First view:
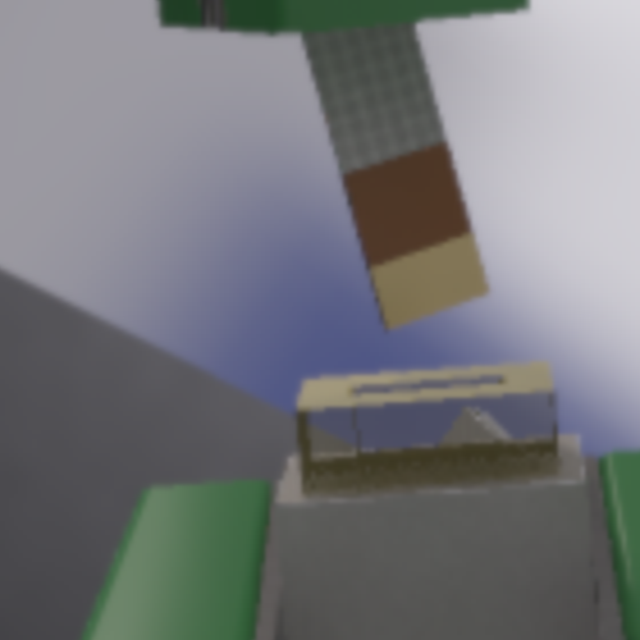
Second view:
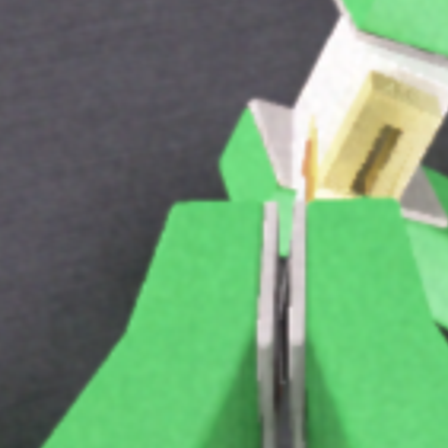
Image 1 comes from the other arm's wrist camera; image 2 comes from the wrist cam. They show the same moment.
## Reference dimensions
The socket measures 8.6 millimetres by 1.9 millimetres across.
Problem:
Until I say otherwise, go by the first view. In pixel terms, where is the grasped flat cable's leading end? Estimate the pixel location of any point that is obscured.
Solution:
(438,311)
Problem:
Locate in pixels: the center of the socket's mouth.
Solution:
(426,384)
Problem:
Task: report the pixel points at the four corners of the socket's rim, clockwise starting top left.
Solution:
(354,386), (498,375), (499,382), (352,393)
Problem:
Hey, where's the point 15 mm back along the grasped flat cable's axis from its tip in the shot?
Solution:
(372,79)
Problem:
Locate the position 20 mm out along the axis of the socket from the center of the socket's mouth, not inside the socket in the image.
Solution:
(401,47)
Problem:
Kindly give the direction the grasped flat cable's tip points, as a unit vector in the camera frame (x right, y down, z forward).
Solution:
[0.26, 0.96, 0.11]
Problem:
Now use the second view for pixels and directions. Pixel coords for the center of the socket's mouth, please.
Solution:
(375,162)
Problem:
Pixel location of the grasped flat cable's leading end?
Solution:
(314,143)
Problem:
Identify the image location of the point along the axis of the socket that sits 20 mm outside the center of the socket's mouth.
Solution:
(382,266)
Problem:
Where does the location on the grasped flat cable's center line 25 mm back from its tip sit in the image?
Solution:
(285,318)
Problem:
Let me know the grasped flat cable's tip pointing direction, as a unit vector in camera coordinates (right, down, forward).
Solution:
[0.03, -0.52, 0.85]
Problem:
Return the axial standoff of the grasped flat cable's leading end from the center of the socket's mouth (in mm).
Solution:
2.9 mm
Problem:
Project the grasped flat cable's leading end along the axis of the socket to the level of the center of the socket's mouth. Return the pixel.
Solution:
(314,129)
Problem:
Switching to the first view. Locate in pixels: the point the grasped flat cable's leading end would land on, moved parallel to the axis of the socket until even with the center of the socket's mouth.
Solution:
(441,357)
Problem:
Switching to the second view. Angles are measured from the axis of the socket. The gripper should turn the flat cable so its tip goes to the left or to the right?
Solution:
So the tip goes to the left.
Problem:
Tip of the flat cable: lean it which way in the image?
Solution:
Left
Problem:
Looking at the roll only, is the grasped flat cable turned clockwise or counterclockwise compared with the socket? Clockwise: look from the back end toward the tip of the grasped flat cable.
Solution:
counterclockwise
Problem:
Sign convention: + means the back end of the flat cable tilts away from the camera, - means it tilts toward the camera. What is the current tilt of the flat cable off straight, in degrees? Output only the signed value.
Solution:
+10
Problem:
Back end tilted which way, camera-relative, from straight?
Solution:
Away from the camera.
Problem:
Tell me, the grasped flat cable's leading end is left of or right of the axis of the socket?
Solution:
left
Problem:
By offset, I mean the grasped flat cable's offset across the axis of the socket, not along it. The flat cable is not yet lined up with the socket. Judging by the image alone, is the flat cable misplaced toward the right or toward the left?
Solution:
Toward the left
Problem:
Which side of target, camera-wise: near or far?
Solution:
Near.
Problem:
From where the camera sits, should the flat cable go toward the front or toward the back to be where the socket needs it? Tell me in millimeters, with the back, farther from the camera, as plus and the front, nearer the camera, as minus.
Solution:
+4.1 mm
